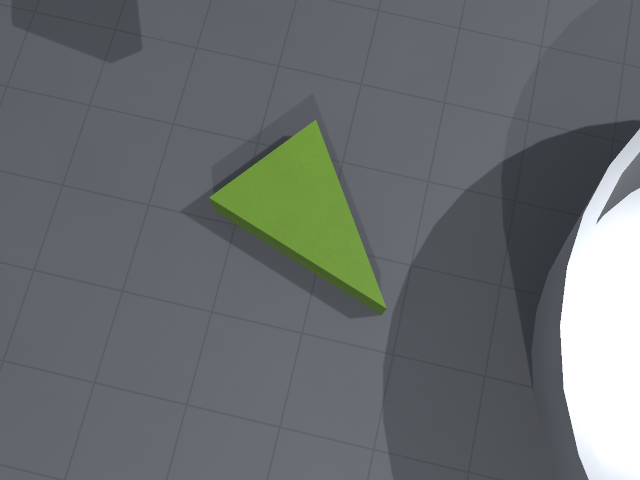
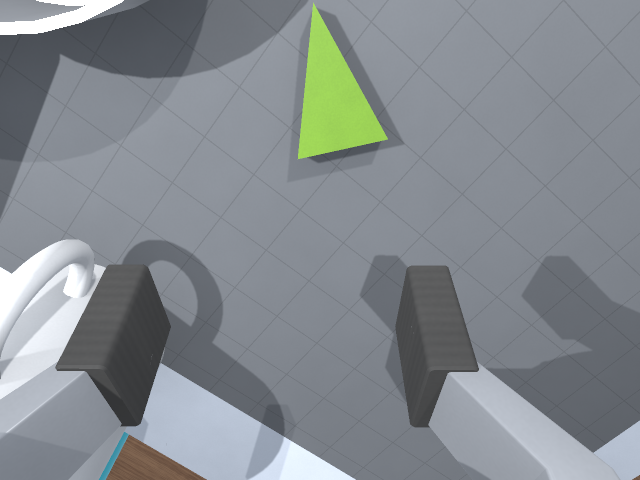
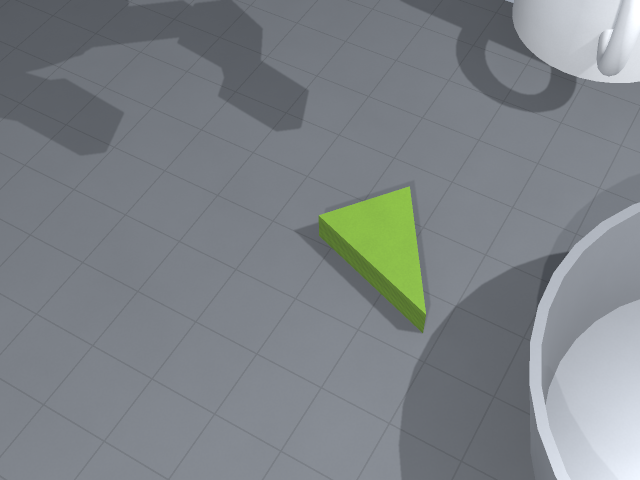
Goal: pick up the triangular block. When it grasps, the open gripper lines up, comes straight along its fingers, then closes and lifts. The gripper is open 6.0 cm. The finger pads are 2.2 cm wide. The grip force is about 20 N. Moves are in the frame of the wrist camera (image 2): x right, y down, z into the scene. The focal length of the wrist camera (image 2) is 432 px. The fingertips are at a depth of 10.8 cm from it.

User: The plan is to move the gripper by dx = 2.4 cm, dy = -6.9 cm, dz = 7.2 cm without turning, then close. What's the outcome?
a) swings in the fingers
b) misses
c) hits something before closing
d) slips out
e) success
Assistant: e

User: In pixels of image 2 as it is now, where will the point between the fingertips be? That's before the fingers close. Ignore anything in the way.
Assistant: [354, 111]
